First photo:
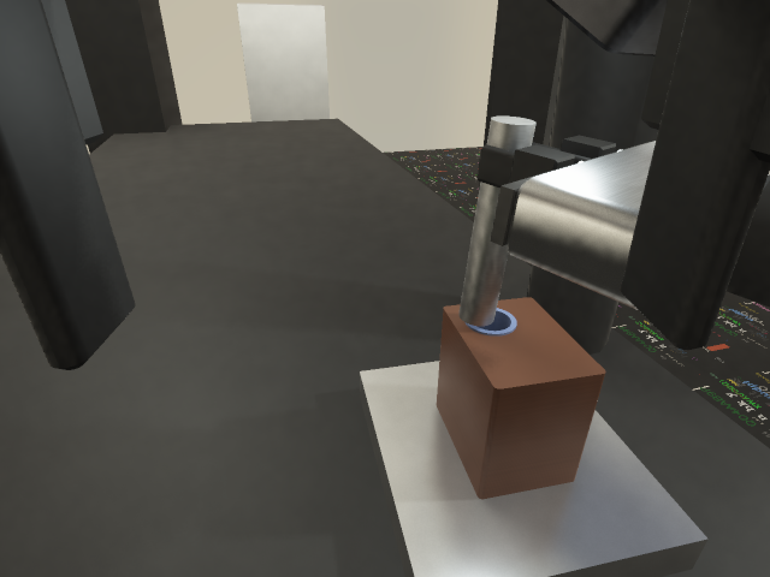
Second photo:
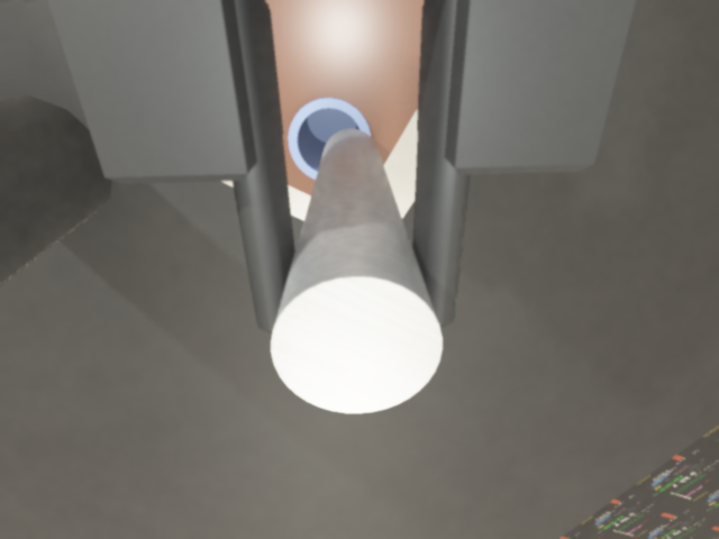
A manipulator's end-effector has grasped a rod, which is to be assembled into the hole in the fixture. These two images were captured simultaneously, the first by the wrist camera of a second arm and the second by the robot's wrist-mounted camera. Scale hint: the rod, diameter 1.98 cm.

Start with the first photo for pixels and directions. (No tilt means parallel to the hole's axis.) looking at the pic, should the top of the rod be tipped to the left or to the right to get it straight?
left
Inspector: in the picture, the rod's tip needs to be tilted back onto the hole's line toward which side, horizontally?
Right
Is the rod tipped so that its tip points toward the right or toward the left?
Its tip points toward the left.
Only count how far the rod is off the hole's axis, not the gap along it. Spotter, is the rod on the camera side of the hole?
Yes
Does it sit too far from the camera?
No.
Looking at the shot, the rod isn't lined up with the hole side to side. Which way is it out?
Left
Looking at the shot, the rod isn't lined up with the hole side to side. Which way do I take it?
Right
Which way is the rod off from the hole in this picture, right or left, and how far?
Left, 8.0 mm
